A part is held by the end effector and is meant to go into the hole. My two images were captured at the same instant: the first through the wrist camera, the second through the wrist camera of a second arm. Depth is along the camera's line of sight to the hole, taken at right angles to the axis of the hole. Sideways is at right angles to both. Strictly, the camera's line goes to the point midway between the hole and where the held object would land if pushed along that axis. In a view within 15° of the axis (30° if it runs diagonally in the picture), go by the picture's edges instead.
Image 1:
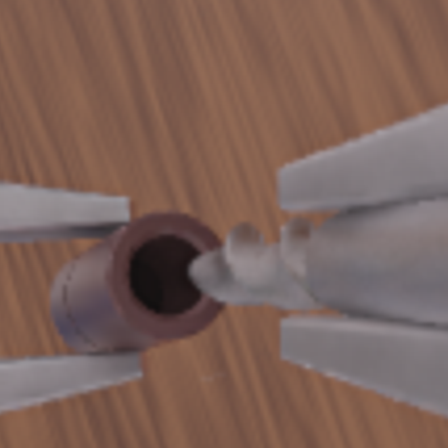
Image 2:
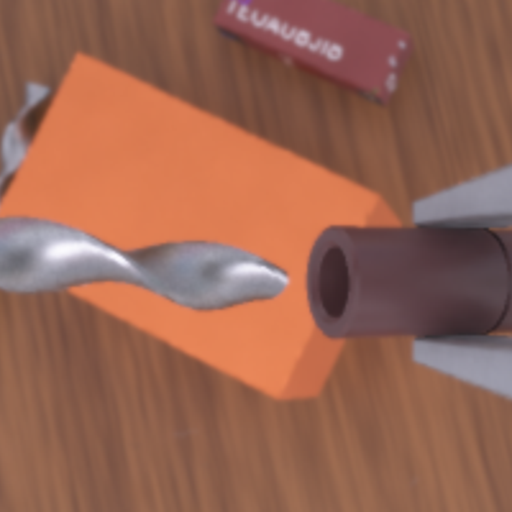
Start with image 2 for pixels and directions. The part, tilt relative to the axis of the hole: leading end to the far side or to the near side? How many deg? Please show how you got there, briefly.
If it were straight, the part would be seen about 66° from end-on
It's seen about 62° from end-on
Its back end leans 66 - 62 = 4° to the near side, so its leading end points to the far side
Final answer: far side, 4°

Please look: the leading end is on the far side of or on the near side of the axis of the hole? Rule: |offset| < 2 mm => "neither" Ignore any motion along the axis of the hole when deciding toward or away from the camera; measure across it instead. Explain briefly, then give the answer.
Image 2: leading end at [271, 284], hole at [329, 282]
Image 1: leading end at [226, 264], hole at [170, 274]
Let g be the gap along the axis, d the offset away from image 2's camera, and s the offset downward in image 2
s ≈ 0.1 mm
In image 2 it looks 6.0 mm out along the axis: 0.89 g + 0.46 d = 6.0
In image 1 it looks 4.9 mm out along the axis: 0.27 g + 0.9 d + 0.33 s = 4.9
Solving: g = 4.7 mm, d = 4.0 mm
Final answer: far side

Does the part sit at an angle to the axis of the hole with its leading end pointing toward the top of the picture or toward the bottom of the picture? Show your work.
Leading end at [271, 284]
20 mm back along its center line: [82, 261]
If it were straight, that would be at [77, 285]
The difference has a component of 23.5 px toward the top of the picture
At about 10.65 px/mm, that's 23.5 / 10.65 = 2.2 mm
Its back end leans asin(2.2 / 20) = 6° that way, so its leading end points toward the bottom of the picture
Final answer: down
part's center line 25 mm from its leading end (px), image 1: [300, 263]
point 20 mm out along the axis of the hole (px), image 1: [232, 246]
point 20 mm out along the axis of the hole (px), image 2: [138, 283]
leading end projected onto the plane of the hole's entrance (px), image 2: [312, 283]
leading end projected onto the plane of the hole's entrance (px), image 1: [212, 270]

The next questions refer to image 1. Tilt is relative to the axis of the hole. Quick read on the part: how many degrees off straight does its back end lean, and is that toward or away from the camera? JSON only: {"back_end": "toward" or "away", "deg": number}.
{"back_end": "toward", "deg": 6}
